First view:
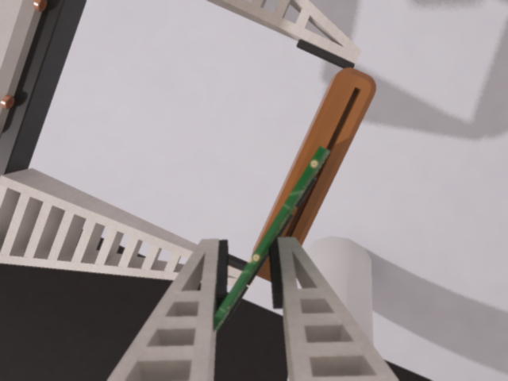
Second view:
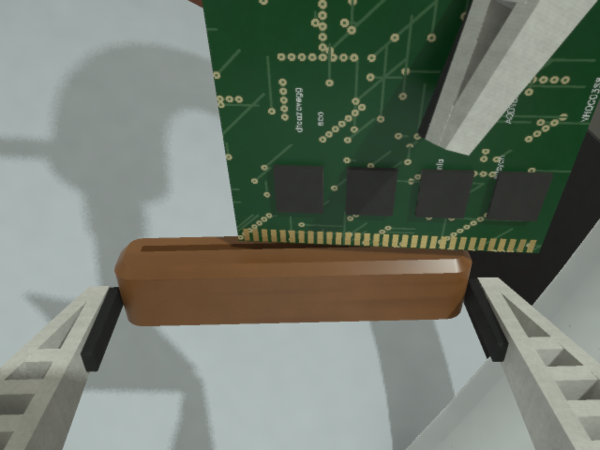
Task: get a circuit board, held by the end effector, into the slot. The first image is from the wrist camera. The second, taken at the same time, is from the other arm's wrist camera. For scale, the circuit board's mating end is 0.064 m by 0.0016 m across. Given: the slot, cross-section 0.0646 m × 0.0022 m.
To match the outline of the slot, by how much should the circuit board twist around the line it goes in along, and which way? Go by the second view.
Anticlockwise, 7°.
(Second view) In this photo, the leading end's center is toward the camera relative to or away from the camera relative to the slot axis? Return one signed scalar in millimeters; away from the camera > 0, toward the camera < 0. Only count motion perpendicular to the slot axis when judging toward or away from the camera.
-2.1
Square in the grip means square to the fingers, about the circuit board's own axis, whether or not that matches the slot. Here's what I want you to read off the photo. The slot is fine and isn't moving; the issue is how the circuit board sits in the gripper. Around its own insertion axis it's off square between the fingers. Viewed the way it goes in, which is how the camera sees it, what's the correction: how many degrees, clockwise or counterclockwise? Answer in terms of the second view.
32 degrees counterclockwise
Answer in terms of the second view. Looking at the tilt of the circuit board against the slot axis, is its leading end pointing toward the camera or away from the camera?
away
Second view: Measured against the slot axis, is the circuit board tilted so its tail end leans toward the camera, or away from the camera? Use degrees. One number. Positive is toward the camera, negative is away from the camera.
8
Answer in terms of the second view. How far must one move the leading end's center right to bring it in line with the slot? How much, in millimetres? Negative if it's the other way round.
-22.0
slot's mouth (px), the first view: [316, 177]
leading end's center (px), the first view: [278, 230]
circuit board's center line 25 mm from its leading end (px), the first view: [267, 245]
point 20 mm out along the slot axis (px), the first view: [321, 186]
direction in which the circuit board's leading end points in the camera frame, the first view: [0.18, -0.08, 0.98]
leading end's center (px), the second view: [384, 244]
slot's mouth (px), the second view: [285, 245]
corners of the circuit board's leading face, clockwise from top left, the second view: [245, 236], [531, 248], [532, 253], [243, 241]
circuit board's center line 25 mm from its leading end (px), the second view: [395, 149]
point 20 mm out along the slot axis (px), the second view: [282, 167]
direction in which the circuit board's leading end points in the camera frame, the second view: [0.03, 0.73, 0.68]
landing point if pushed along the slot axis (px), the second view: [383, 254]
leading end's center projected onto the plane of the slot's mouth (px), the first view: [278, 228]
